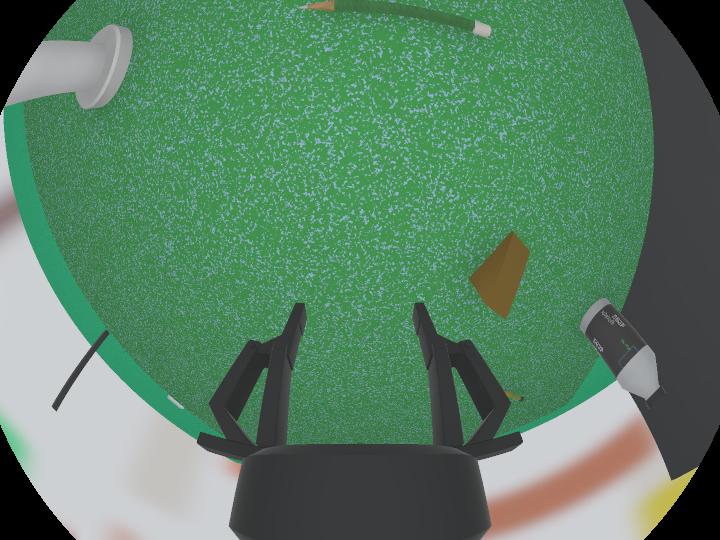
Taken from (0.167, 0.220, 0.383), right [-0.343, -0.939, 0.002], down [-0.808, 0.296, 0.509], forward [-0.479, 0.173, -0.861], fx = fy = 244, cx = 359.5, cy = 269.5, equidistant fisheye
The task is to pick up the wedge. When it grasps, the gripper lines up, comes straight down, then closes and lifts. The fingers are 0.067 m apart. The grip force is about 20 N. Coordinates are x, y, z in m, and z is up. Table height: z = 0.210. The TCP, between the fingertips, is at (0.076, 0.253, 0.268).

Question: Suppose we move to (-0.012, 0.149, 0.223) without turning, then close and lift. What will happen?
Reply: The fingers miss it, and close on air.

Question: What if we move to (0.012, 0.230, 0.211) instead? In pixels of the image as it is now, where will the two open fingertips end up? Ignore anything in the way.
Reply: (370, 313) and (439, 312)

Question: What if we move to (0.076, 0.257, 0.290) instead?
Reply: (294, 337) and (414, 337)

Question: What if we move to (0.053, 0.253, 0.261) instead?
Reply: (322, 327) and (418, 326)

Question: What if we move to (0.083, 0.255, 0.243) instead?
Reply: (305, 280) and (402, 280)
